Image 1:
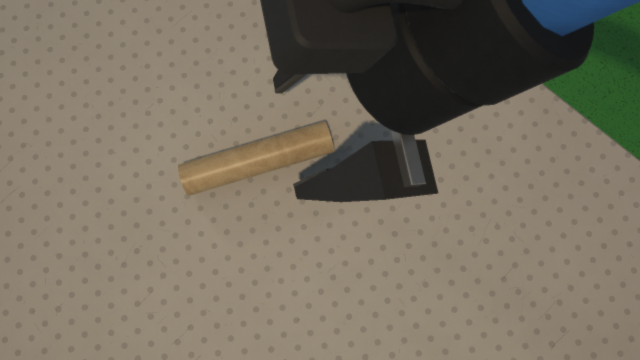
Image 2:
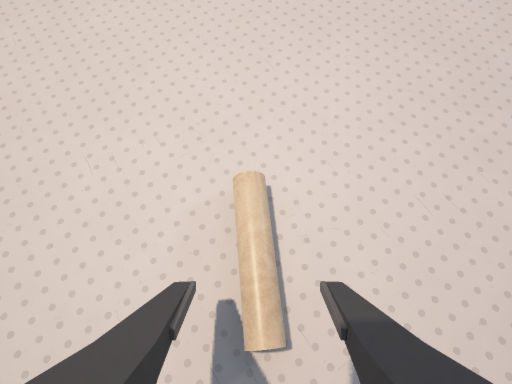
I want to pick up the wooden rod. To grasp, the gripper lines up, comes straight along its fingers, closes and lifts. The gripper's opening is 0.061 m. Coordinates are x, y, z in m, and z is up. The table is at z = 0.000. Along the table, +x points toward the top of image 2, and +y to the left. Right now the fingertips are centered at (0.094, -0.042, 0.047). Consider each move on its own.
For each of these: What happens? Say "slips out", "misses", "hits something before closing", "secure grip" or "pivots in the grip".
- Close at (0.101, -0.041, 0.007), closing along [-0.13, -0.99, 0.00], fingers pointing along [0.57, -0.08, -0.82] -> secure grip
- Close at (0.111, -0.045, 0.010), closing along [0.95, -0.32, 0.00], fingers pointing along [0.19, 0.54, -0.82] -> hits something before closing
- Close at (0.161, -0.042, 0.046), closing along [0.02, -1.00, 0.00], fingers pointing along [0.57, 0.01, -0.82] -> misses
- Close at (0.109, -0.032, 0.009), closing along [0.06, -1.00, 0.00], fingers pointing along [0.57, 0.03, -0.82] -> secure grip
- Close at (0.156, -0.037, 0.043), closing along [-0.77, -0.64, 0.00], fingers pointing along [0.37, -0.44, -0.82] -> misses
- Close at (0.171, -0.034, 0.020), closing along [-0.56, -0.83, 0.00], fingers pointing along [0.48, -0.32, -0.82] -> slips out
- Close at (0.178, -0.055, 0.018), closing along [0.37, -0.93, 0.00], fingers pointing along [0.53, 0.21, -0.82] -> hits something before closing
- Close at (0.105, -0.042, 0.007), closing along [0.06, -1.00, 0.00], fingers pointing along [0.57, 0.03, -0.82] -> secure grip
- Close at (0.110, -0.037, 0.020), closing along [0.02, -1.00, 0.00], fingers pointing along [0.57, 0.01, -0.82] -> slips out
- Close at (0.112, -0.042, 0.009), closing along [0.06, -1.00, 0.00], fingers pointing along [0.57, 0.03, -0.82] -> secure grip
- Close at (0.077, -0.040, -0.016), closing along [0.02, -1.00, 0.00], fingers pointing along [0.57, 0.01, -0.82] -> hits something before closing
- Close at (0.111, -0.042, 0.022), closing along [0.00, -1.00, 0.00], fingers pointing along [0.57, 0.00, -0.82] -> slips out
